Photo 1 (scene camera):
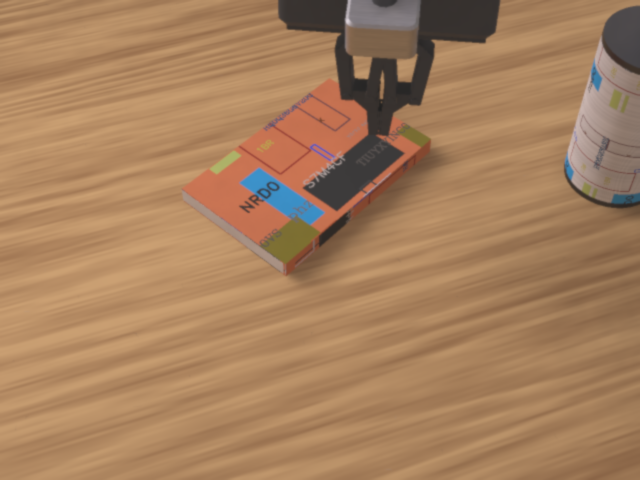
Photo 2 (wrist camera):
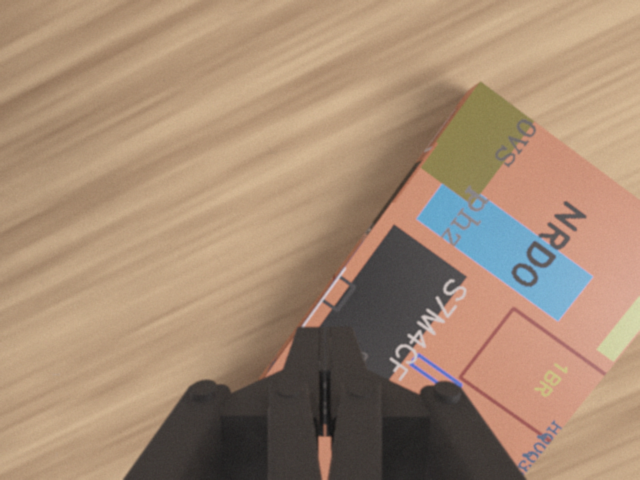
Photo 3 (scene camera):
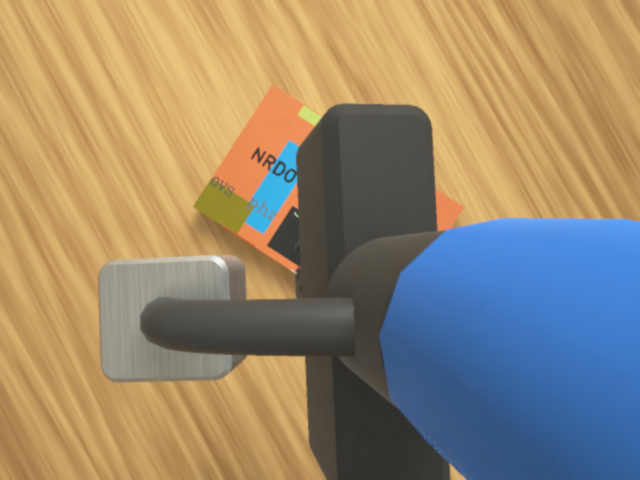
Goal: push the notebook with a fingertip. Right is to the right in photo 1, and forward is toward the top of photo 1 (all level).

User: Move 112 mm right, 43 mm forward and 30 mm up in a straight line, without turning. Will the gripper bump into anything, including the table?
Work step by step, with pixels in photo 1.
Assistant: Path of the gripper's tip: [379, 128] to [550, 48]
Height above the table: 65 mm to 96 mm
Nothing is in the way.
Answer: No.
